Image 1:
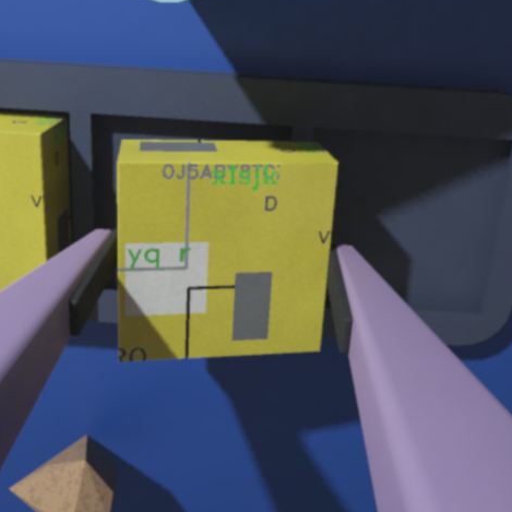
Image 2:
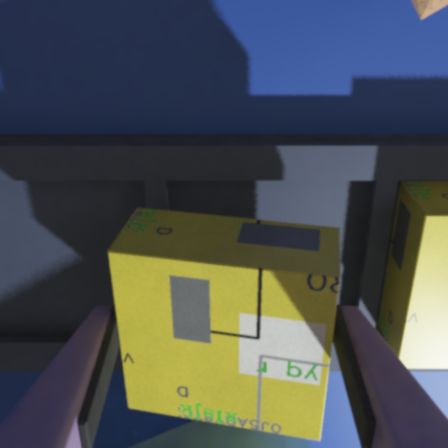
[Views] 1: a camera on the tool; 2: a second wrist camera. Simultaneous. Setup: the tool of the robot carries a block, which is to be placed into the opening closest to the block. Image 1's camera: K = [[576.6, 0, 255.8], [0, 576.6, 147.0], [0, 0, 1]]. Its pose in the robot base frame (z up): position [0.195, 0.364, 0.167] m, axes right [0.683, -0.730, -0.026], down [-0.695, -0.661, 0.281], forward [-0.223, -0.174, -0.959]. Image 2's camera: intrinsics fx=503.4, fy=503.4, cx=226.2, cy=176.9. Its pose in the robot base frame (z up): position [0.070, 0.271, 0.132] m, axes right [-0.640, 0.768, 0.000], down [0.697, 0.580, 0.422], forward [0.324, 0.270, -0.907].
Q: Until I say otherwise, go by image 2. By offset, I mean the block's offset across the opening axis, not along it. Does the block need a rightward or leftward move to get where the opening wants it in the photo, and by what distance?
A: Rightward, 9.9 mm

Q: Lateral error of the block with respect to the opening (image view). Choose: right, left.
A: Left

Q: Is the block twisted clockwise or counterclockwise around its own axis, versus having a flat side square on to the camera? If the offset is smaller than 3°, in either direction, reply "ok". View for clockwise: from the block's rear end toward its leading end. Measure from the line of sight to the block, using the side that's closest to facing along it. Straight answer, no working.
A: counterclockwise

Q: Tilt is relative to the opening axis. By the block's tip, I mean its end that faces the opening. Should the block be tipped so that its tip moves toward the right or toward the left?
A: Its tip should move toward the left.

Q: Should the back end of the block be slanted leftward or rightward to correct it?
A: It should be slanted rightward.
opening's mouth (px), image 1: [188, 213]
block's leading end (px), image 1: [218, 231]
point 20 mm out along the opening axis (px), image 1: [178, 243]
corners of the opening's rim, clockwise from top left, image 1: [90, 113], [292, 126], [278, 304], [94, 292]
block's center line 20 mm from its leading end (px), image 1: [227, 263]
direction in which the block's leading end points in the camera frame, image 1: [-0.17, -0.26, 0.95]
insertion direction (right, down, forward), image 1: [0.03, -0.28, 0.96]
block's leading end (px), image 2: [234, 297]
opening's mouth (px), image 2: [267, 268]
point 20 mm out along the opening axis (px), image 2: [273, 313]
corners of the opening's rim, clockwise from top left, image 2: [165, 180], [376, 180], [353, 342], [174, 342]
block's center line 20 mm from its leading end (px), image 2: [219, 351]
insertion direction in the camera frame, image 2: [0.00, -0.42, 0.91]
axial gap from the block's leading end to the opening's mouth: 12.5 mm
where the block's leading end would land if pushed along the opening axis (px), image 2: [234, 270]
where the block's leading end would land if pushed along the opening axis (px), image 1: [222, 213]

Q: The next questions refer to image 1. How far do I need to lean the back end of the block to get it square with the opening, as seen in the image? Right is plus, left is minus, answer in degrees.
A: -10°

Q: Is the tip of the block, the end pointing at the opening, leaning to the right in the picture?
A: No
